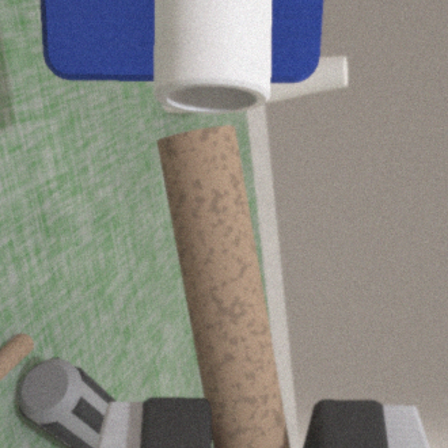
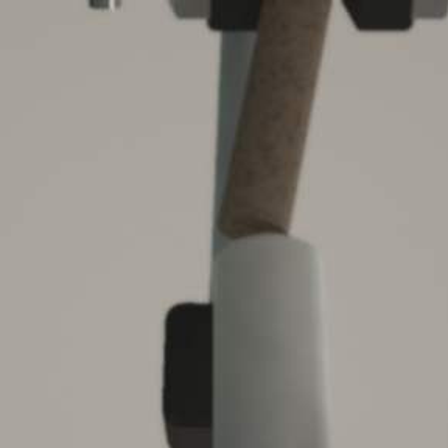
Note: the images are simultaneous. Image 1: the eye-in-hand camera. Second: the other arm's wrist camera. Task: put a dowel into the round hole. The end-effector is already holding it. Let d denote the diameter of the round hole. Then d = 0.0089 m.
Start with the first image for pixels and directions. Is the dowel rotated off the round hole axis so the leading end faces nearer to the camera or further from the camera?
nearer
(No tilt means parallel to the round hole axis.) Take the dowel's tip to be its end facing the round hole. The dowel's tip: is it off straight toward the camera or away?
Toward, by 7.2°.
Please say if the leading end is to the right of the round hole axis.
no
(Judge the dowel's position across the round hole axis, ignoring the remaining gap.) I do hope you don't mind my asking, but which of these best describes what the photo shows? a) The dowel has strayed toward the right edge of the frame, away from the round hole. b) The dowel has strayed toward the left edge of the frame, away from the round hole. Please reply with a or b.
b
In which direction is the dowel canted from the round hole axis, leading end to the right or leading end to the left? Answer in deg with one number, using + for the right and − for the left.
-11.1
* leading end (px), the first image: (195, 134)
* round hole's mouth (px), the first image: (211, 99)
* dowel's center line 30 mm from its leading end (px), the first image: (248, 428)
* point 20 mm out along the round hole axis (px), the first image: (209, 303)
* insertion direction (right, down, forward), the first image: [0.01, -1.00, 0.01]
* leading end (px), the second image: (252, 231)
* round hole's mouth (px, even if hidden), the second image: (267, 260)
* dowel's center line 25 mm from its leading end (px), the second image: (292, 31)
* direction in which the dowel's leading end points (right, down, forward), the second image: [-0.19, 0.95, -0.25]
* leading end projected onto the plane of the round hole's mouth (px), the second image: (253, 260)
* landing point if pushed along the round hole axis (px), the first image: (196, 99)
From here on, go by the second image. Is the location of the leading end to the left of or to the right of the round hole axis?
left
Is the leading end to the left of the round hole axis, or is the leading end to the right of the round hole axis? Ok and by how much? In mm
left, 2 mm
